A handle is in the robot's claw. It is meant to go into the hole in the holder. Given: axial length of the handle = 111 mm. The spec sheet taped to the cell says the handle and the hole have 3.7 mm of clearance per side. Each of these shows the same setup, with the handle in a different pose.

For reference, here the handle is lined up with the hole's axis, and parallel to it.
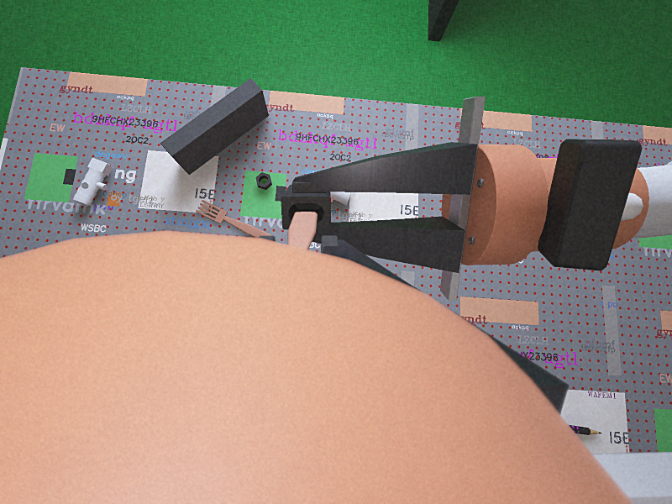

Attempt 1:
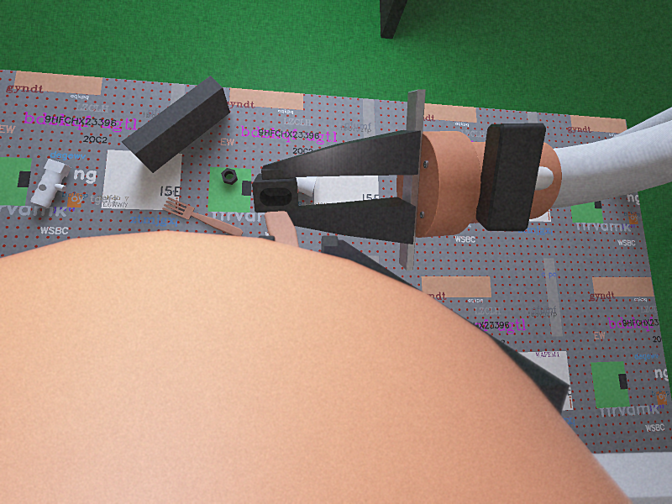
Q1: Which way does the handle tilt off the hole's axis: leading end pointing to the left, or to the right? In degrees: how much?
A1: left, 6.6°
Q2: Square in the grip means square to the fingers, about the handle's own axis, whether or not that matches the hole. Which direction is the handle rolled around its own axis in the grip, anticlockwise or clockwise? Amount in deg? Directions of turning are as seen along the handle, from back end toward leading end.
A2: clockwise, 0.1°
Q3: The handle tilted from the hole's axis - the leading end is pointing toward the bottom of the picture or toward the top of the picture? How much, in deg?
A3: up, 0.3°
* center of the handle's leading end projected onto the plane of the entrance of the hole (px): [276, 203]
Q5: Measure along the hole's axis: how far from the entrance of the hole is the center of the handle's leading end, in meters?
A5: Can't tell exactly from nearly end-on: roughly 0.0090 to 0.0320 m. A look from the side would help.

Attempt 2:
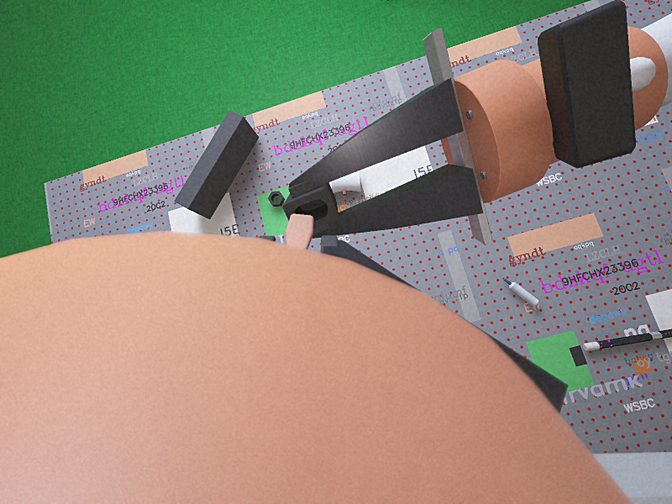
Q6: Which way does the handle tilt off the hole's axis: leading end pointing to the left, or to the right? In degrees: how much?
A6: left, 1.7°
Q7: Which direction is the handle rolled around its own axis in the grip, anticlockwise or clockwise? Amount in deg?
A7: clockwise, 6.3°
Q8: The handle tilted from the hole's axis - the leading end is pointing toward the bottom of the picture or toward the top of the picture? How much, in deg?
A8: down, 1.7°
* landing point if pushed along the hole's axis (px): [302, 215]
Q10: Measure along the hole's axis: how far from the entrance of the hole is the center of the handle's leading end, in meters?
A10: Can't tell exactly from nearly end-on: roughly 0.0000 to 0.0060 m. A look from the side would help.

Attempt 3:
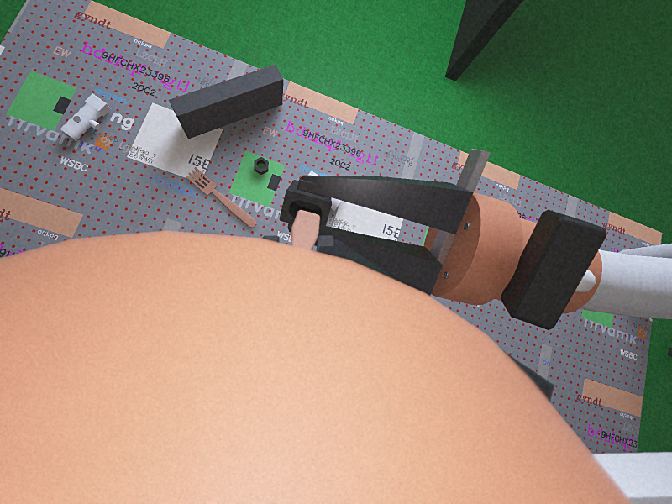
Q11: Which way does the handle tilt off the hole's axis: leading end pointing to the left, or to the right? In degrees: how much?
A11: right, 0.4°
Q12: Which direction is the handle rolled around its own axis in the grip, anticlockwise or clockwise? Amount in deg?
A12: clockwise, 15.6°
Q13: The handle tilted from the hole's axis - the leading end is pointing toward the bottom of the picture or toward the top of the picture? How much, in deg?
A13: down, 0.1°
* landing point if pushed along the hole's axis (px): [309, 209]
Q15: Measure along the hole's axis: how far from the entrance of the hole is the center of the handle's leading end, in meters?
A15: Can't tell exactly from nearly end-on: roughly 0.0000 to 0.0140 m. A look from the side would help.

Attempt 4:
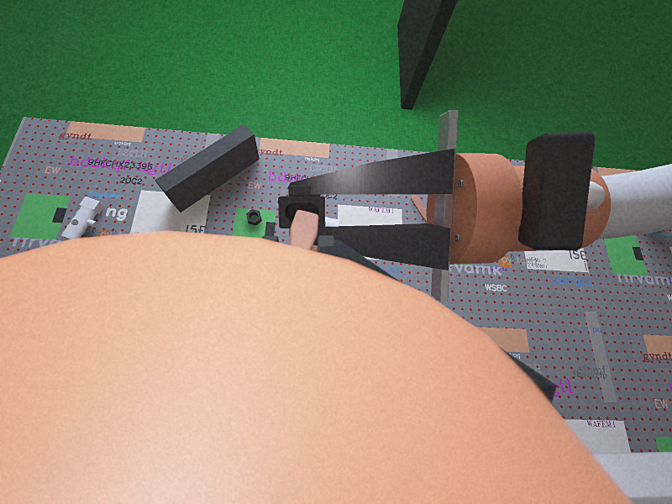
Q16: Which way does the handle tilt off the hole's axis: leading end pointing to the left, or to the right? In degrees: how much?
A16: right, 2.8°
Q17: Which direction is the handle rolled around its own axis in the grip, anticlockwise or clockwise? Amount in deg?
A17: clockwise, 14.1°
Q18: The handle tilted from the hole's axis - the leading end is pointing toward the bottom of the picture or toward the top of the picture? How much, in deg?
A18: up, 10.1°
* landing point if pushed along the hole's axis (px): [307, 212]
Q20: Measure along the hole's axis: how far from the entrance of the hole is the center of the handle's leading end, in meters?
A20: Can't tell exactly from nearly end-on: roughly 0.0000 to 0.0160 m. A look from the side would help.

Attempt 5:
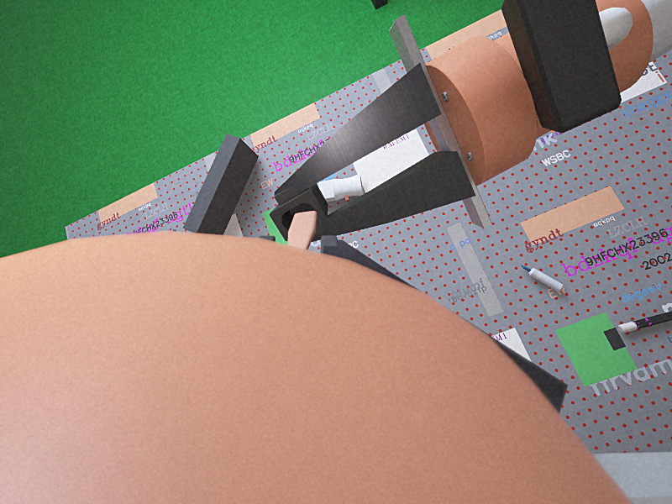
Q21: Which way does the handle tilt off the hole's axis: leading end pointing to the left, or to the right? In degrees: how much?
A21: left, 1.4°
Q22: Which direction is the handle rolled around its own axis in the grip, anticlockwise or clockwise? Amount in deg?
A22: anticlockwise, 8.2°
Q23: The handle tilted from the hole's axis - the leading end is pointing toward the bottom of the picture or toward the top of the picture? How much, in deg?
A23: up, 2.1°
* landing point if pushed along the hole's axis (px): [306, 213]
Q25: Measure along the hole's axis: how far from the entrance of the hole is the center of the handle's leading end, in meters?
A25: Can't tell exactly from nearly end-on: roughly 0.0000 to 0.0040 m. A look from the side would help.
